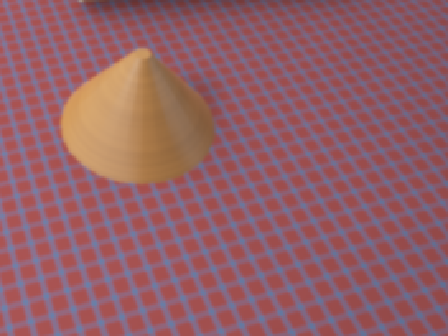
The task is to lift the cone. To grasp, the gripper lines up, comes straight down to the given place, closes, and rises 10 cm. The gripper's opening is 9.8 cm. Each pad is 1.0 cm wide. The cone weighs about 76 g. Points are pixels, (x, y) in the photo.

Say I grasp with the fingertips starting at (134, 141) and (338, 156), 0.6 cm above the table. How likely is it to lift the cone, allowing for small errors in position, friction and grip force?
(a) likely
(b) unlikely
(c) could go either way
b
